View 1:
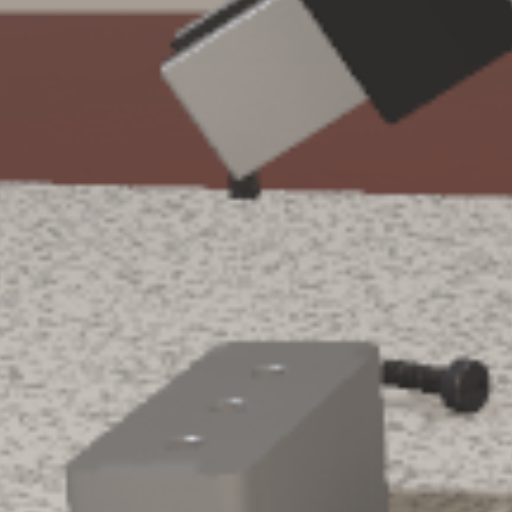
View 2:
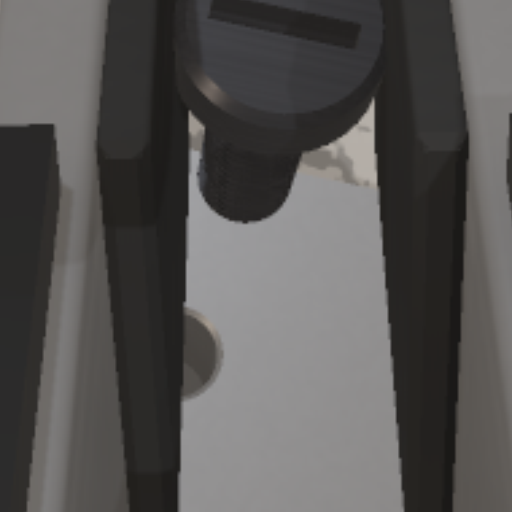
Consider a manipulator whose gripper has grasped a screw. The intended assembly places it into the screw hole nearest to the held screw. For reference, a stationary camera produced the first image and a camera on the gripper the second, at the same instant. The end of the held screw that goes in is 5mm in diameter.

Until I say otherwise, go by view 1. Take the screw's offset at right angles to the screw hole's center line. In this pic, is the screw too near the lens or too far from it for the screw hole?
Too far

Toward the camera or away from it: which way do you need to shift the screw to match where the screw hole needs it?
Toward

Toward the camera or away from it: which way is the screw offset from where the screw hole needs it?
Away

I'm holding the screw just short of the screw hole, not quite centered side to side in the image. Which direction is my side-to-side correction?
Rightward.
